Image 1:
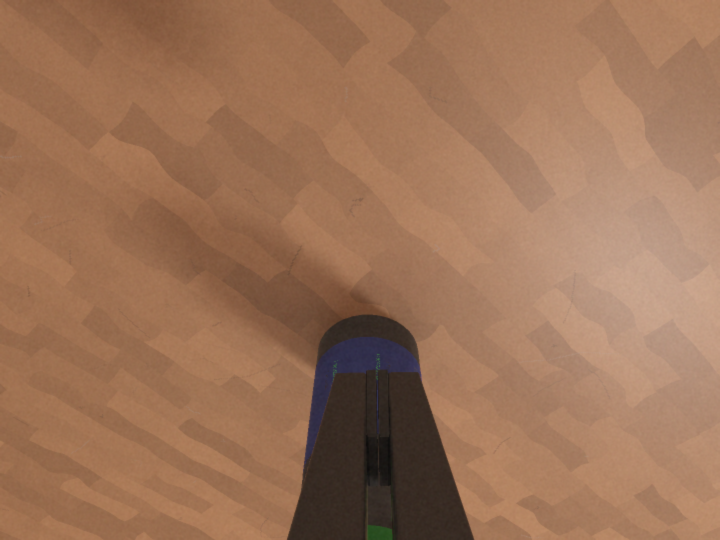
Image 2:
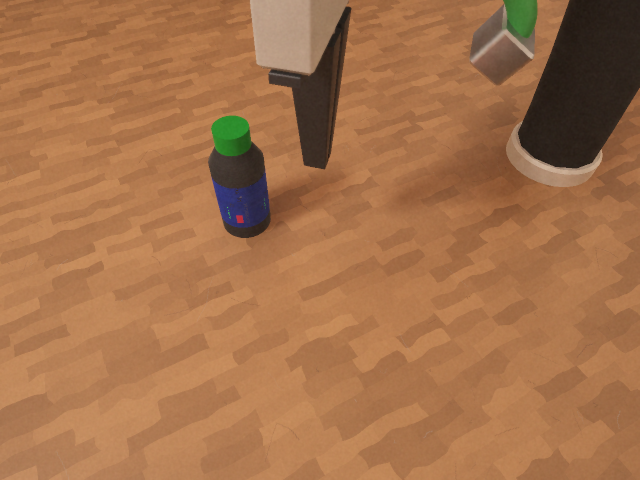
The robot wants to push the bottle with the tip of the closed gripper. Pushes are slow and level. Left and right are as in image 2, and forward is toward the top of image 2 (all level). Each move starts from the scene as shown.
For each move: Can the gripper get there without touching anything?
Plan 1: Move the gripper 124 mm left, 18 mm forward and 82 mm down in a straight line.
No
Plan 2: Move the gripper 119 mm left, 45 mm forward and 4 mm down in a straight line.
No
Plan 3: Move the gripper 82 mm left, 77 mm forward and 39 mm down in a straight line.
No
